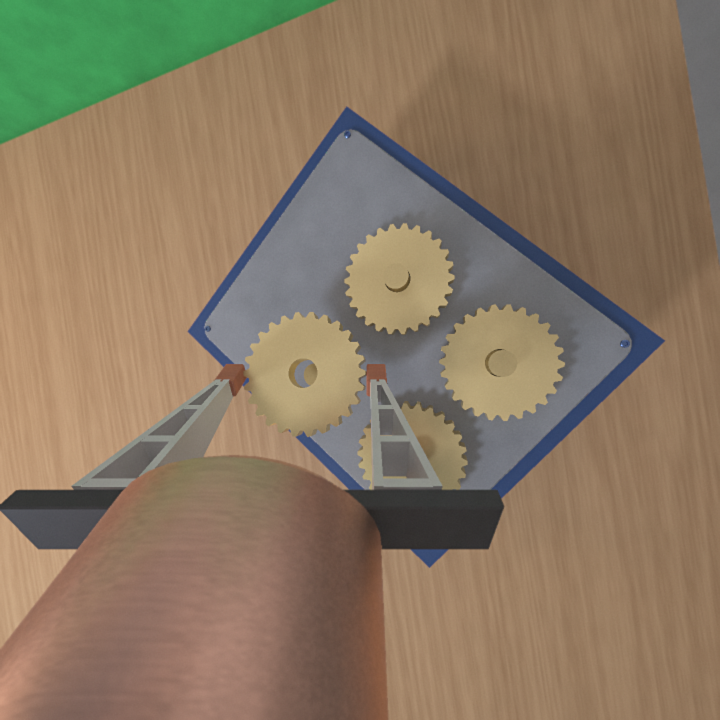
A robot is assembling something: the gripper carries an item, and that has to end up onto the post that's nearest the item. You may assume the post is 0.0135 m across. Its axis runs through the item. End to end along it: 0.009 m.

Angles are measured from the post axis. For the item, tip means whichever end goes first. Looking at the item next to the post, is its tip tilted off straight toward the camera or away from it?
Its tip is tilted off away from the camera.

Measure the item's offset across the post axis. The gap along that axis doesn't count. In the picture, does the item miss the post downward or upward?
It misses upward in the picture.

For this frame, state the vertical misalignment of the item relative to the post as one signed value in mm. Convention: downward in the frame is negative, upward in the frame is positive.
+1.2 mm

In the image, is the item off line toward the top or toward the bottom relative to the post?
Toward the top

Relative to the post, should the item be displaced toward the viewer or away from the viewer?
Away from the viewer

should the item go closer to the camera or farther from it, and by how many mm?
farther from the camera, 3.1 mm

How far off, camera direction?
3.1 mm too close to the camera.

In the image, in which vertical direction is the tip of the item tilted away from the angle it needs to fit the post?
Down

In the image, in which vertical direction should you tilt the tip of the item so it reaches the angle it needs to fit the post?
Up

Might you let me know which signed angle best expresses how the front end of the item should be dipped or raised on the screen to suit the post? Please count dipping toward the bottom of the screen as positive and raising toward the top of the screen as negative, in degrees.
-6°
